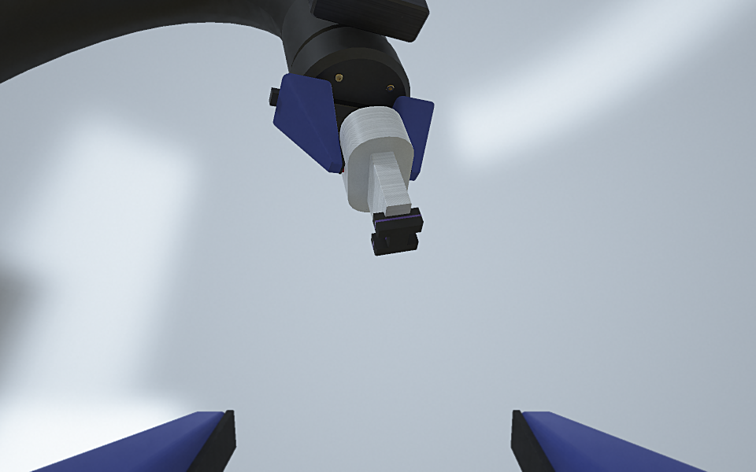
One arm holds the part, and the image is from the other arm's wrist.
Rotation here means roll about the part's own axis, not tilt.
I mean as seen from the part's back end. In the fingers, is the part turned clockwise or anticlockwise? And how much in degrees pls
Clockwise, 18°
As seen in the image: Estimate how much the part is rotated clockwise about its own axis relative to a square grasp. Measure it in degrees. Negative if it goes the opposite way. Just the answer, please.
-18
